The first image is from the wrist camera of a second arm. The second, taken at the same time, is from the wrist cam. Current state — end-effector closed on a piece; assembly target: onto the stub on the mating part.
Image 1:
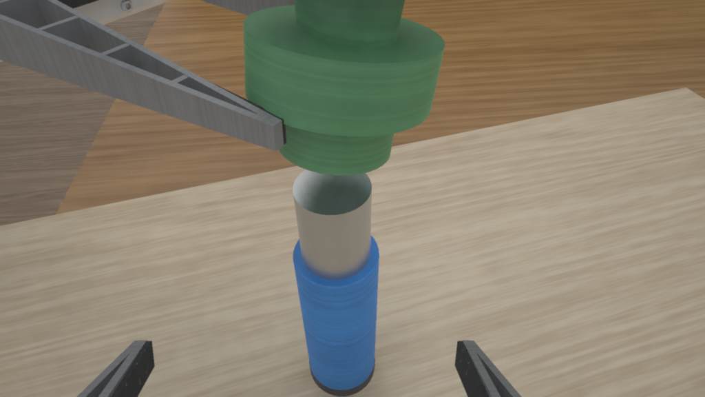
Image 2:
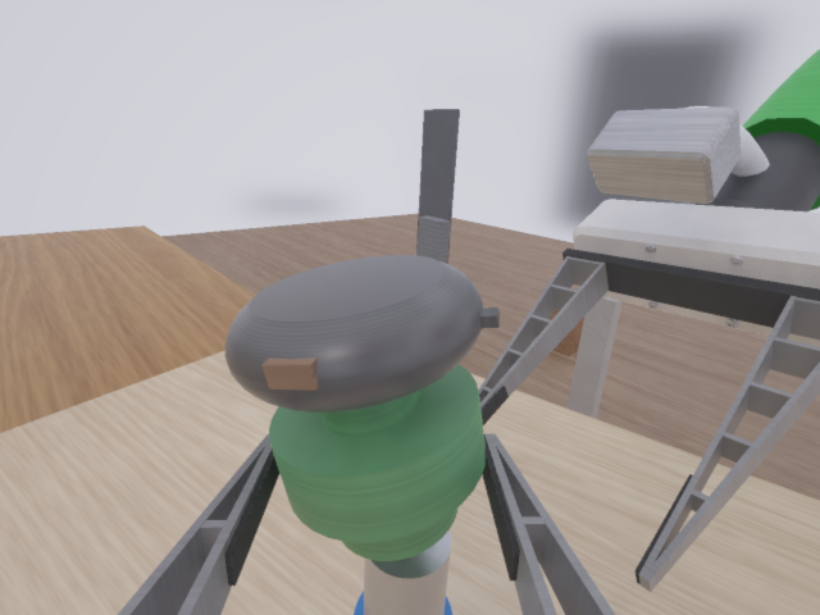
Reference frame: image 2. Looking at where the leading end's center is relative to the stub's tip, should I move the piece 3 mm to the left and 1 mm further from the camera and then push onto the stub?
Not yet. That move goes the wrong way. Swing the piece's tail end 11 deg to the right, pivoting on its leading end. Shift the piece 3 mm to the right and 1 mm further from the camera. Then guide it straight on.
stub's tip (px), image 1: [332, 186]
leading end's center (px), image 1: [334, 146]
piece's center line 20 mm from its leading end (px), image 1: [340, 76]
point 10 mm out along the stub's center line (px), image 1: [330, 160]
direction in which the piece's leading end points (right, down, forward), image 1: [-0.10, 0.82, 0.57]
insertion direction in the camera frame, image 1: [0.02, 0.72, 0.69]
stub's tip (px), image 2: [408, 538]
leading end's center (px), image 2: [397, 506]
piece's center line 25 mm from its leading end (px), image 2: [380, 425]
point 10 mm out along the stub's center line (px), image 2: [409, 509]
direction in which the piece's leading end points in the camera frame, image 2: [0.15, 0.93, 0.34]
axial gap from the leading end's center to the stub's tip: 12 mm
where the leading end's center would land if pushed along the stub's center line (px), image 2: [395, 542]
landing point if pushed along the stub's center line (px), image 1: [335, 179]
